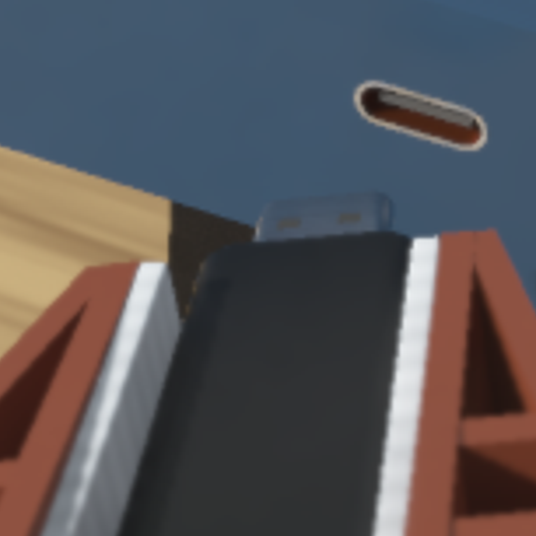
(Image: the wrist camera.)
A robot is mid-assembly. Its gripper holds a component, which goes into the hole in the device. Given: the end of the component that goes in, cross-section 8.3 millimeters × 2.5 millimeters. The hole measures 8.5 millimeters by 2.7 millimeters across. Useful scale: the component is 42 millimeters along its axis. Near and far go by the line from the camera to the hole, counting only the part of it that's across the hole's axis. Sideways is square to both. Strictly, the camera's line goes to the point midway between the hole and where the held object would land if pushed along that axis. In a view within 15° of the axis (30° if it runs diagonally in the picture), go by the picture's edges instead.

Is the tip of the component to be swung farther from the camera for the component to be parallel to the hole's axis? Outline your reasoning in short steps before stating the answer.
Tip at [328, 211]
20 mm back along its center line: [288, 402]
If it were straight, that would be at [184, 432]
The difference has a component of 63.4 px closer to the camera
At about 12.37 px/mm, that's 63.4 / 12.37 = 5.1 mm
Its rear end leans asin(5.1 / 20) = 15° that way, so its tip points farther from the camera
So: No

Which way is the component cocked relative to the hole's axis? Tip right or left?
Left

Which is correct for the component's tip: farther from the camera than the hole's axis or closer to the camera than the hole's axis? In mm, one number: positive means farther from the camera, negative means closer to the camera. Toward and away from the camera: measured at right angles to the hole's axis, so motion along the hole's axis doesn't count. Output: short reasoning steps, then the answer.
Tip at [328, 211], hole at [420, 115]
Gap along the axis ≈ 10.7 mm
Pushed straight in, it lands at [390, 115]
Its miss has a component of 15.7 px farther from the camera
Scale that way ≈ 11.46 px/mm
Offset = 15.7 / 11.46 = 1.4 mm
So: 1.4

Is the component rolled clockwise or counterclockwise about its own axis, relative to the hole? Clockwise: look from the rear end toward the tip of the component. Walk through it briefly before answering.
Across its tip, its midline runs from [262, 216] to [394, 205]
Matched to the hole, that would run from [262, 201] to [394, 220]
So it's rolled about 16° counterclockwise
So: Counterclockwise

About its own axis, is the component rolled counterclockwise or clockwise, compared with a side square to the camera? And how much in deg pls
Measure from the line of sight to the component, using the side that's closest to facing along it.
19 degrees counterclockwise
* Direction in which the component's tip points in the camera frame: [-0.04, -0.43, 0.90]
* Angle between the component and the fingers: 0 degrees
